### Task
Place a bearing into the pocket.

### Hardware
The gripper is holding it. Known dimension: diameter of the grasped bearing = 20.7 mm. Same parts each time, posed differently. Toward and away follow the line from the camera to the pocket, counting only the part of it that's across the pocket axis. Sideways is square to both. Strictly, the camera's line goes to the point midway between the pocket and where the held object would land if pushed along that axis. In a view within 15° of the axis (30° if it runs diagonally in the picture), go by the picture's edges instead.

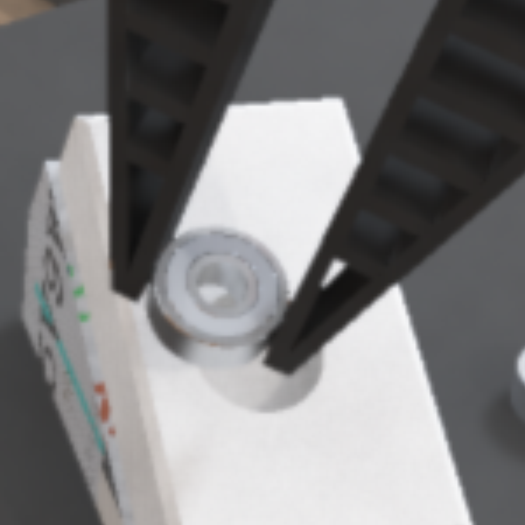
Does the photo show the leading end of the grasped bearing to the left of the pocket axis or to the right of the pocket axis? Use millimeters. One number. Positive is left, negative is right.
9.4
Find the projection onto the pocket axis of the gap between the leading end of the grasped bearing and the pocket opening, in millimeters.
9.3 mm

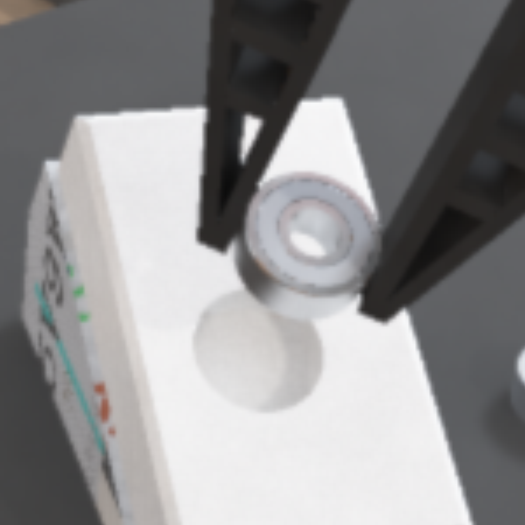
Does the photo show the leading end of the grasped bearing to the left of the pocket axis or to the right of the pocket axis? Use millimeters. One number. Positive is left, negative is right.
2.0
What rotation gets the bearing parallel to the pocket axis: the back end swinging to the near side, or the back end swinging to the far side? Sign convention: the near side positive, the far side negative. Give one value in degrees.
0.0
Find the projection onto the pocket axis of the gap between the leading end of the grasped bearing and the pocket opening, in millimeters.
25.4 mm

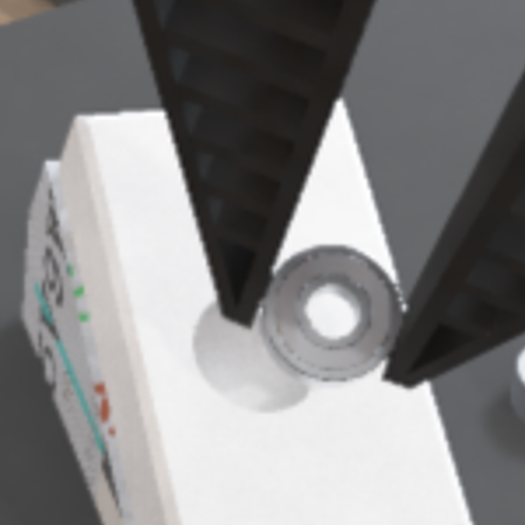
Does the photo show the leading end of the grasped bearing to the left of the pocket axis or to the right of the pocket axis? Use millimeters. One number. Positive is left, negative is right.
-6.6
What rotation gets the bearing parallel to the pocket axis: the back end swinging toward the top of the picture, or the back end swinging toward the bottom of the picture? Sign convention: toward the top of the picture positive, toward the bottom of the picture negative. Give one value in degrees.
16.7
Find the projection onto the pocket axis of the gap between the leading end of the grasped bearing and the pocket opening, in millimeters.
15.5 mm

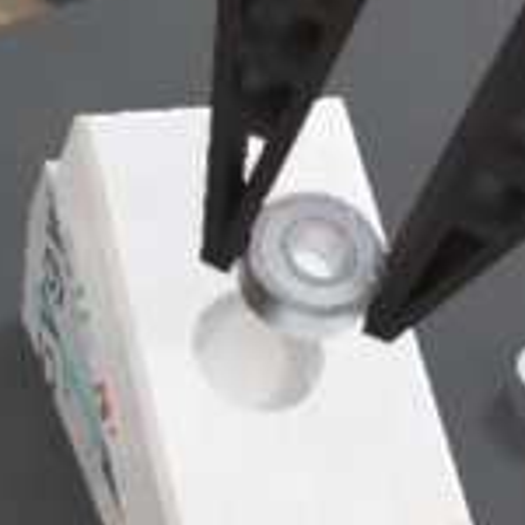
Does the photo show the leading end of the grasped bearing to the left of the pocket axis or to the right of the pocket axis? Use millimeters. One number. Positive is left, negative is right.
0.0
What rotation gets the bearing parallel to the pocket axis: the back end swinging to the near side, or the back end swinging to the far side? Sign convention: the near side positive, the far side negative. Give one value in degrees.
0.0
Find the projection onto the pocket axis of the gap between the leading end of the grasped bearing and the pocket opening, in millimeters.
25.2 mm

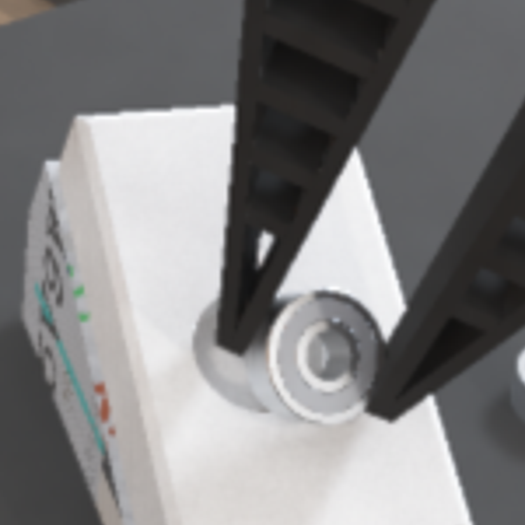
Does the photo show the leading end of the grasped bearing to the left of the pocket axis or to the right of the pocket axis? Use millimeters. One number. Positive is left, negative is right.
-5.9
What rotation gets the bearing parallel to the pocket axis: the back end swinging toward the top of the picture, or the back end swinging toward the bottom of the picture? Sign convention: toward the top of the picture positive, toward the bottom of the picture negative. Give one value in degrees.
22.2
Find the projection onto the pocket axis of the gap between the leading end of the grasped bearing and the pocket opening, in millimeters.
5.2 mm

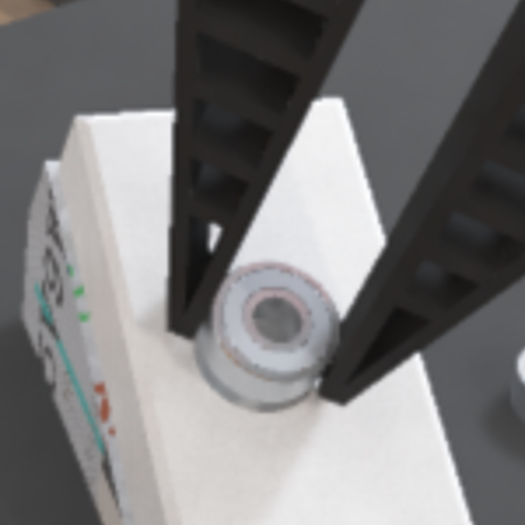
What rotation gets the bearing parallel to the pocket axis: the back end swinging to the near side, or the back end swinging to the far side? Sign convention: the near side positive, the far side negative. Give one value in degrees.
0.1
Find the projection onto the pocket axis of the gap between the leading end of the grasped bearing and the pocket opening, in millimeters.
3.1 mm
